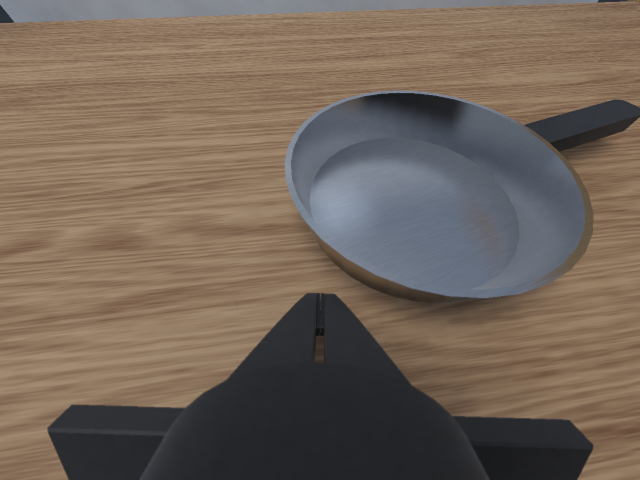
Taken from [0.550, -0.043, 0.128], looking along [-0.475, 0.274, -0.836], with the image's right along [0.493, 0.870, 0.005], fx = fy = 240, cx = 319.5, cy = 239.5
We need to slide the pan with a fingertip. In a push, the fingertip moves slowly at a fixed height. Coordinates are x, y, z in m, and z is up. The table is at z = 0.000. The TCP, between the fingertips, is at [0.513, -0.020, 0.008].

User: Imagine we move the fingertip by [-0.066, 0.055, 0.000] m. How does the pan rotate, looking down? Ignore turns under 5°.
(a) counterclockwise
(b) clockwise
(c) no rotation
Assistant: b
